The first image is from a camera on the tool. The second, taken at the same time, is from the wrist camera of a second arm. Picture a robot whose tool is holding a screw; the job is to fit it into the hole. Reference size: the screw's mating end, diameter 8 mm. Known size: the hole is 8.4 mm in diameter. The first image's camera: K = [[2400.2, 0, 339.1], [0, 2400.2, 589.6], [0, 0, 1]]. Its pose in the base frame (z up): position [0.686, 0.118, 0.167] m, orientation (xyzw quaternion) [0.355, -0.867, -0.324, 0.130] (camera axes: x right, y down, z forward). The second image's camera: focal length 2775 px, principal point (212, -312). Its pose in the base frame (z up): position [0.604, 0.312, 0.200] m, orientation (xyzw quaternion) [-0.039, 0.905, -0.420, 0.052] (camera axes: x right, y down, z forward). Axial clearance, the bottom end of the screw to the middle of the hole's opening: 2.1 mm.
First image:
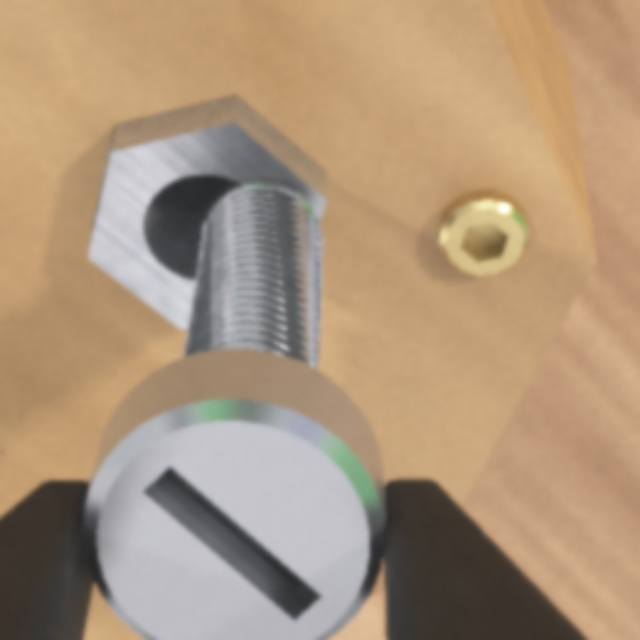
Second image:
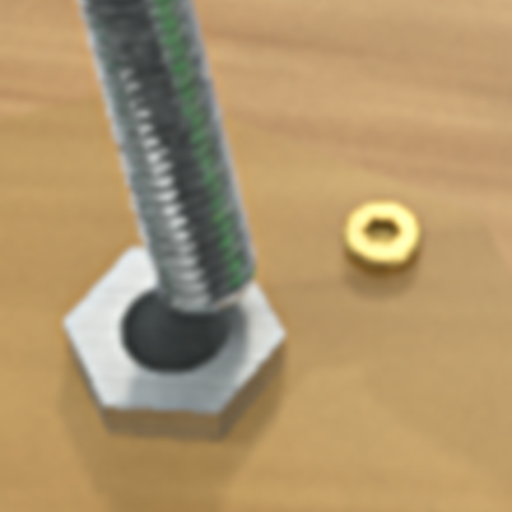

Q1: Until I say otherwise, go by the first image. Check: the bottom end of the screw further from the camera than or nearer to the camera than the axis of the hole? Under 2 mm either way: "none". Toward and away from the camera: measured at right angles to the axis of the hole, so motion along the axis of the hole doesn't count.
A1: none
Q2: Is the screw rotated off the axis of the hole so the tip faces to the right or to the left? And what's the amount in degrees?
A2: 1.2° right
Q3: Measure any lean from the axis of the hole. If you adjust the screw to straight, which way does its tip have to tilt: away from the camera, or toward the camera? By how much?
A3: Toward the camera, 11.8 degrees
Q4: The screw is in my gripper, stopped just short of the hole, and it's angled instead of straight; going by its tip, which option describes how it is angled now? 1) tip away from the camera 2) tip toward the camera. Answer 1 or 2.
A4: 1
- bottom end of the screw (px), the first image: (263, 237)
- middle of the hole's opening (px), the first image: (206, 229)
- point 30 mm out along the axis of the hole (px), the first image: (182, 514)
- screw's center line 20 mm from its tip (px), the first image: (251, 360)
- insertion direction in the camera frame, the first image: [0.00, -0.65, 0.76]
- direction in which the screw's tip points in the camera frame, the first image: [0.01, -0.49, 0.87]
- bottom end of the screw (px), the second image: (206, 277)
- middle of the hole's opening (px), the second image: (173, 328)
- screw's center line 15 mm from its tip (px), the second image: (167, 124)
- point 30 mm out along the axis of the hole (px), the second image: (142, 55)
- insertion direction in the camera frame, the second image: [0.06, 0.76, 0.64]
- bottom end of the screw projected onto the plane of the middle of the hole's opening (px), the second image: (208, 295)
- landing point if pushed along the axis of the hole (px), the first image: (264, 220)
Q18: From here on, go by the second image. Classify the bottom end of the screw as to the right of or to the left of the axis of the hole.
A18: right
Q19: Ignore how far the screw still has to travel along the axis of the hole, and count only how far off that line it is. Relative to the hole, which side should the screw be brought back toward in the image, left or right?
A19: Left
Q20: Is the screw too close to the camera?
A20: No.
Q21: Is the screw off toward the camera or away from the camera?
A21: away from the camera
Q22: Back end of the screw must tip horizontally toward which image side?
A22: Right
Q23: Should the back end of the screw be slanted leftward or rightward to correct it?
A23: It should be slanted rightward.
